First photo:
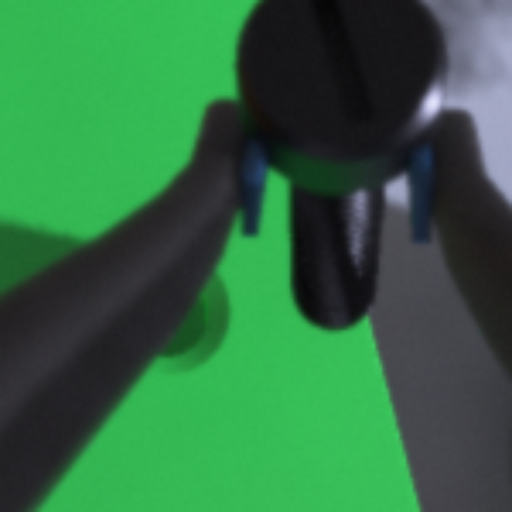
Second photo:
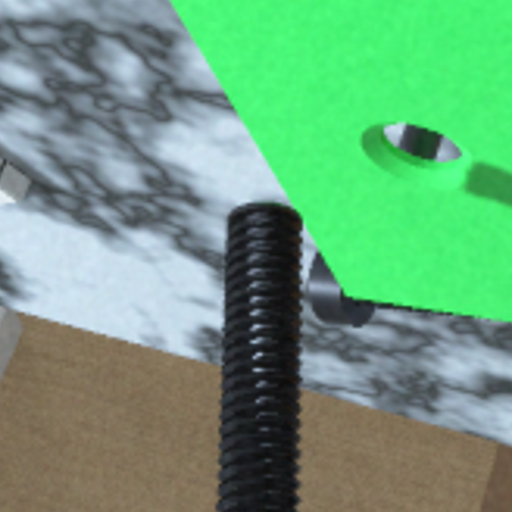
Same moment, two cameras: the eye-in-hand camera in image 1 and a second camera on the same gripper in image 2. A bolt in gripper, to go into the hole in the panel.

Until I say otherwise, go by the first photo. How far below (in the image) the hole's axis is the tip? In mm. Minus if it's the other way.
0.8
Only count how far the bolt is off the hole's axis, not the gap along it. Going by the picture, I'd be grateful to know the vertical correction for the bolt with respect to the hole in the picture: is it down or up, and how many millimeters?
Up, 0.8 mm
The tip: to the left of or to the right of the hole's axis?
Right
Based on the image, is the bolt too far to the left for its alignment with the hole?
No
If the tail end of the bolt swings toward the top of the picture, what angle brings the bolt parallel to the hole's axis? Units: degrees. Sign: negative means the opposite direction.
0
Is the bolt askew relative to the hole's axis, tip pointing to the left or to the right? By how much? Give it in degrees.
18° right
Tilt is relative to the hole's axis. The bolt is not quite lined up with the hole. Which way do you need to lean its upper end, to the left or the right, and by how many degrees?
To the right, 18°
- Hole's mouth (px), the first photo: [165, 306]
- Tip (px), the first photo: [333, 290]
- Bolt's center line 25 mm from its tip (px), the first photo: [336, 190]
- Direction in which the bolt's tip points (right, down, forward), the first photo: [0.02, 0.53, 0.85]
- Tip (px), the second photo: [264, 217]
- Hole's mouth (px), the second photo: [418, 156]
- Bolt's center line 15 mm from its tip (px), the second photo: [261, 356]
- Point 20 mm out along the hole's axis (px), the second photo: [361, 329]
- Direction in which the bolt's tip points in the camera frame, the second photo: [0.00, -0.85, 0.53]
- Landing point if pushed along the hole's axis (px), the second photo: [300, 122]
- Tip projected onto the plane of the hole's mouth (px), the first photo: [295, 326]
